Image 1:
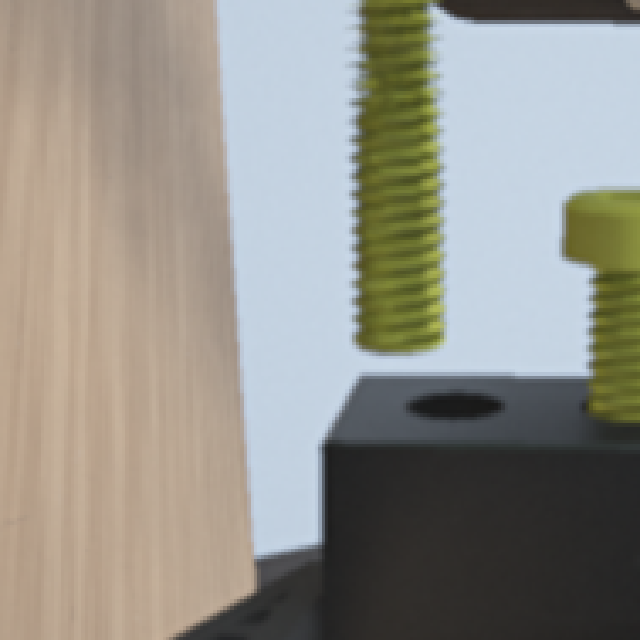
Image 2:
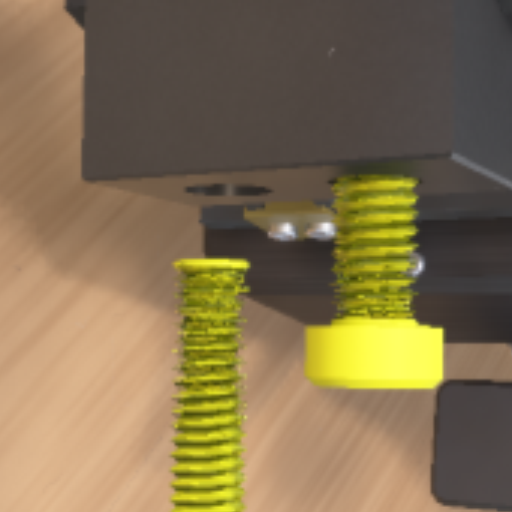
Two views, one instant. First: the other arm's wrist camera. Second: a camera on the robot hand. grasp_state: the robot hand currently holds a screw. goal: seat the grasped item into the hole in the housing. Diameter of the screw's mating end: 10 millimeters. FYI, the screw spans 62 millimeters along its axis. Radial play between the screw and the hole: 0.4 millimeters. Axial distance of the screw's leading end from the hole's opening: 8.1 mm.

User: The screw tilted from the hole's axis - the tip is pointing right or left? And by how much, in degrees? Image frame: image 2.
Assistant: 0°
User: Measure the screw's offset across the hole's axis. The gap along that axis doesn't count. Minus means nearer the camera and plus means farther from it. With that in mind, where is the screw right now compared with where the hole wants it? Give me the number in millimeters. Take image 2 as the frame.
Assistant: +7.3 mm
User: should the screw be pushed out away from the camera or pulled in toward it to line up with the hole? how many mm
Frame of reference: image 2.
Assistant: pulled in toward the camera, 7.3 mm
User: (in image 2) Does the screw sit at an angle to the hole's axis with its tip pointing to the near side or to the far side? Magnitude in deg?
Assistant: near side, 1°
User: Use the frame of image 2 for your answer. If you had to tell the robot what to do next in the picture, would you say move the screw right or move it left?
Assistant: I'd say move it right.
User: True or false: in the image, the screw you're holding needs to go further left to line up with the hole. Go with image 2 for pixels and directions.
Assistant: False
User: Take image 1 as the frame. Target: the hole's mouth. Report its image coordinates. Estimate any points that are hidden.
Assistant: [455, 405]
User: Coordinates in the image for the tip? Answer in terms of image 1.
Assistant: [399, 344]
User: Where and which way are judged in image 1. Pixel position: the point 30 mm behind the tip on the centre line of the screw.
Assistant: [395, 50]
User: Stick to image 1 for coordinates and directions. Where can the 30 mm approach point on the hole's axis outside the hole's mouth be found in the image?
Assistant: [455, 128]
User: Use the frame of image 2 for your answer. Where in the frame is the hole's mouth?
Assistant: [228, 190]
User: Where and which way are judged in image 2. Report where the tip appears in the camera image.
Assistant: [211, 261]
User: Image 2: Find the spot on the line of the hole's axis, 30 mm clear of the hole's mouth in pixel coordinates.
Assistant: [224, 438]
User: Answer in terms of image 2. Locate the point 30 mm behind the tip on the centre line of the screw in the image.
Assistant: [207, 498]
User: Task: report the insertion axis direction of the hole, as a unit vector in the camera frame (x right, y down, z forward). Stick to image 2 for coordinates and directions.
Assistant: [0.01, -1.00, 0.06]
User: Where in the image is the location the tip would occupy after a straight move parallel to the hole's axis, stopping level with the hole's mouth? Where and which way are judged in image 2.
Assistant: [212, 198]
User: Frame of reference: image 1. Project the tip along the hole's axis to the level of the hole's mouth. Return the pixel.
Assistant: [400, 420]
